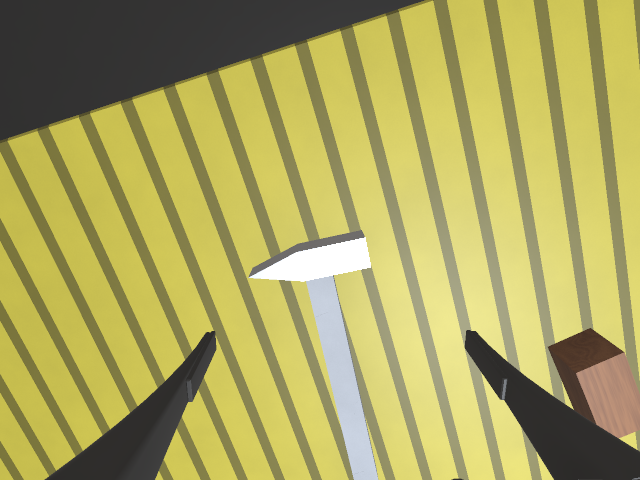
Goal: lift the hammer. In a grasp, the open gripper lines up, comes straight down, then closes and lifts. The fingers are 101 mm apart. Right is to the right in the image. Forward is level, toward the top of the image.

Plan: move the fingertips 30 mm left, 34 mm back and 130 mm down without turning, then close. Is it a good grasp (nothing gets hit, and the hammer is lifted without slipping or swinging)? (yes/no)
yes
